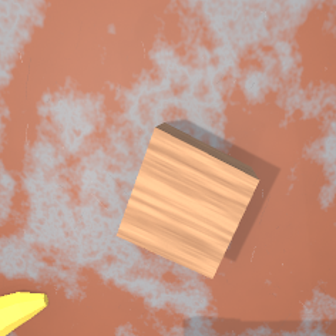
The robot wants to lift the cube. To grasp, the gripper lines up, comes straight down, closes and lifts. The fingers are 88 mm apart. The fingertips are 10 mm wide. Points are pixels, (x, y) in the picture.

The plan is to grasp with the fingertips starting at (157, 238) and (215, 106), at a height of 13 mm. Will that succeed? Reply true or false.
true
